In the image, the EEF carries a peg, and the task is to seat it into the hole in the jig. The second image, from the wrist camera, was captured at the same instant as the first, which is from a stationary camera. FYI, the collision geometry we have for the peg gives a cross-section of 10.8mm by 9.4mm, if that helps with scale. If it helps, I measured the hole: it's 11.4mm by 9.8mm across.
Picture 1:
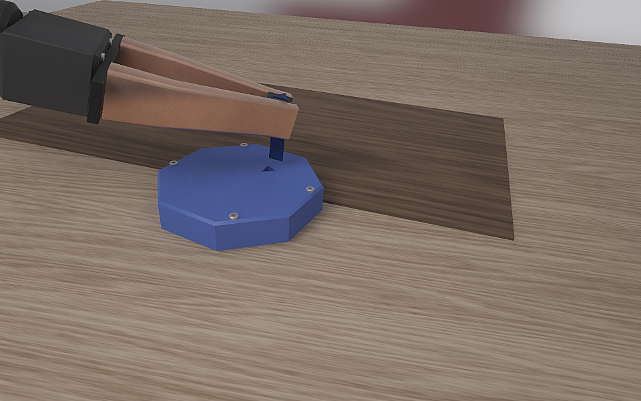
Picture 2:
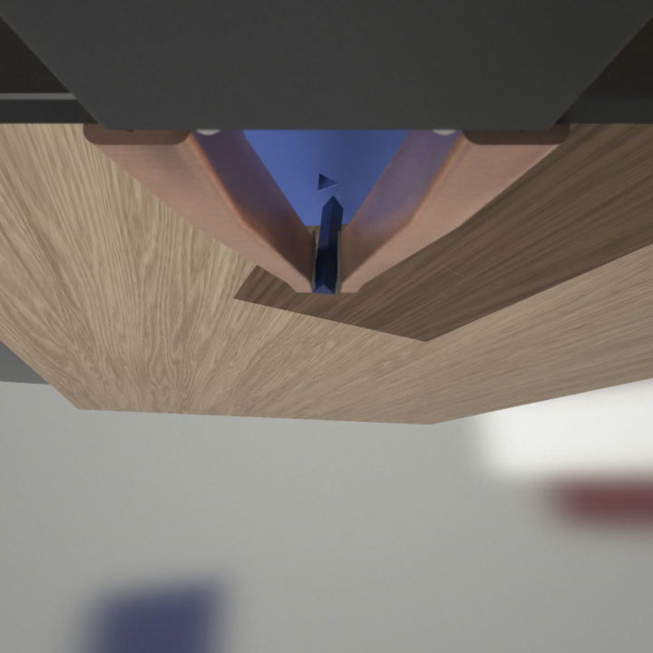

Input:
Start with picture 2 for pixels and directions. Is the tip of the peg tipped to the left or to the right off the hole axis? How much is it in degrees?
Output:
7 degrees right

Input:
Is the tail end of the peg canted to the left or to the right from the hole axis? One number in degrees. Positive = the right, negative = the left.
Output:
-7

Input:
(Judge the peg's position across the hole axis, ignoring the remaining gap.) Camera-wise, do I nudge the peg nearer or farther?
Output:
nearer

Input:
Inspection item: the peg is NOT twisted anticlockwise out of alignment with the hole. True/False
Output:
True

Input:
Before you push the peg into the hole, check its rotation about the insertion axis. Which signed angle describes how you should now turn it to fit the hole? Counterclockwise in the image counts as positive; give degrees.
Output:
+26°

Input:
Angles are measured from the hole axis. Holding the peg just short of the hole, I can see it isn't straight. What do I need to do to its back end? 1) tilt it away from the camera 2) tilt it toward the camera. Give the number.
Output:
2

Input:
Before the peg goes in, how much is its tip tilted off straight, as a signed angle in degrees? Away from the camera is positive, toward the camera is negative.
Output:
-3°
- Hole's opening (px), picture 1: [269, 169]
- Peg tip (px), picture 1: [277, 157]
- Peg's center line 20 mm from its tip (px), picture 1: [279, 134]
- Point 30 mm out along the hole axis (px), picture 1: [268, 131]
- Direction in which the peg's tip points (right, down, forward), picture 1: [-0.12, 0.79, 0.59]
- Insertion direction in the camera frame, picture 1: [-0.05, 0.86, 0.51]
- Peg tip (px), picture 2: [333, 203]
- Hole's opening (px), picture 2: [325, 183]
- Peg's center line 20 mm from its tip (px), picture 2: [329, 236]
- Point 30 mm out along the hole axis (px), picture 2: [326, 231]
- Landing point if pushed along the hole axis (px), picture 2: [332, 193]
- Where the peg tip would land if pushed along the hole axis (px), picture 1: [277, 166]

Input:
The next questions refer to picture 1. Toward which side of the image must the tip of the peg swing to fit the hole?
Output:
Right

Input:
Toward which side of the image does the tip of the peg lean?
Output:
Left
